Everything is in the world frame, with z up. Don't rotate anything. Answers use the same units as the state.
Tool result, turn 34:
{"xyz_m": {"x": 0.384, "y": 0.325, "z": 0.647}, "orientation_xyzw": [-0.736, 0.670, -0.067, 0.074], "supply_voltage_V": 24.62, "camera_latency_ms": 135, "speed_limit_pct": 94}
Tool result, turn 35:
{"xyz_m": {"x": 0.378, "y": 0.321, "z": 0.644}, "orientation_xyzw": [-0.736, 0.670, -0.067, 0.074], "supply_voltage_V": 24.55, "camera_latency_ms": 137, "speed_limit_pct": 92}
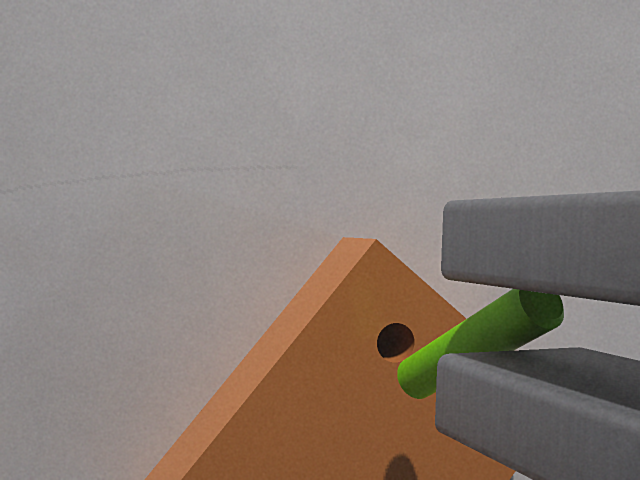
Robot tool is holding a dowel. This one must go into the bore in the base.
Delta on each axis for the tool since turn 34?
{"x": -0.006, "y": -0.004, "z": -0.003}
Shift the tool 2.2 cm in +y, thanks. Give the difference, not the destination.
{"x": 0.000, "y": 0.022, "z": 0.000}
